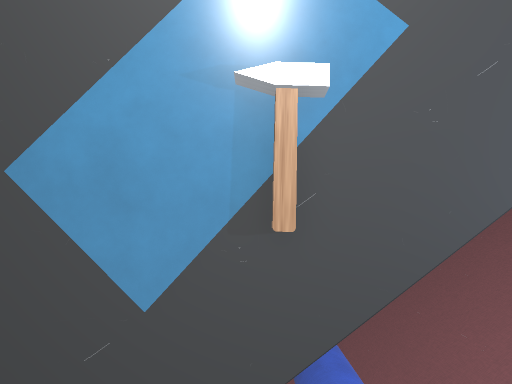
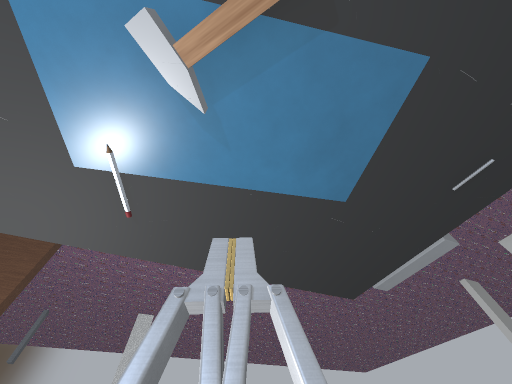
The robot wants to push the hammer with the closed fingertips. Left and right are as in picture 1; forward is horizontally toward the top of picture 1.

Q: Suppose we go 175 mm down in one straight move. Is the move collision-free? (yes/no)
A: yes
